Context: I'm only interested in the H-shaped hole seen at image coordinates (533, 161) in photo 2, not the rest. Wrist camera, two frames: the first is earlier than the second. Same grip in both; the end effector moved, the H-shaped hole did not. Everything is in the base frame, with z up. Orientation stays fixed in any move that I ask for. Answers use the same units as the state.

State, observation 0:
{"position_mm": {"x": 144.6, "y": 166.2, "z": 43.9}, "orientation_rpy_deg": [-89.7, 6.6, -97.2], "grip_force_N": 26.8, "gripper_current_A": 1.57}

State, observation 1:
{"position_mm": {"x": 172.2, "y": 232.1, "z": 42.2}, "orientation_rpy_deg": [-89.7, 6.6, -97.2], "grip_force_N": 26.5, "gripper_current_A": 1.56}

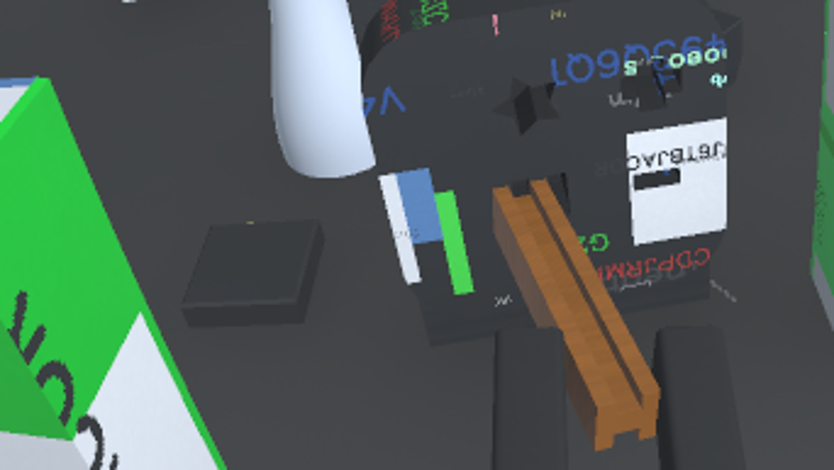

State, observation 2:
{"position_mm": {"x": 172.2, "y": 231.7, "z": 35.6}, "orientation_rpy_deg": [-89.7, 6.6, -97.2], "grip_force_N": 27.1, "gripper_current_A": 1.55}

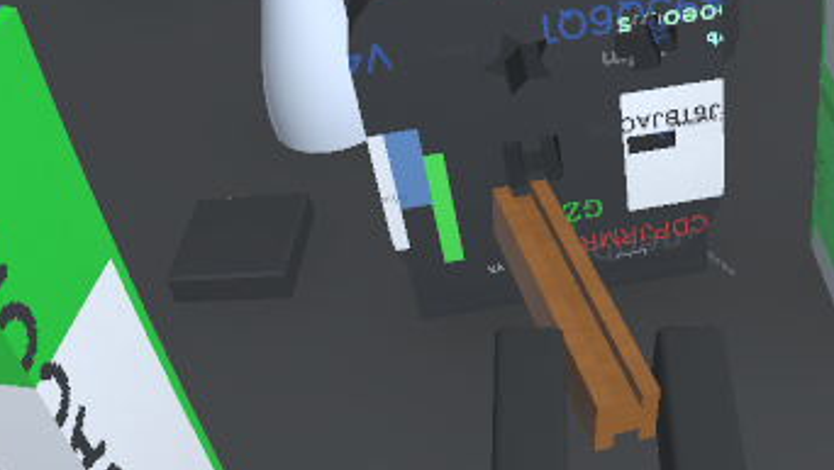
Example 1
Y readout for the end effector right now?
231.7 mm
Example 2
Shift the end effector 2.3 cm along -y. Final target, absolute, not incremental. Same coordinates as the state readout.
{"x": 172.2, "y": 208.7, "z": 35.6}
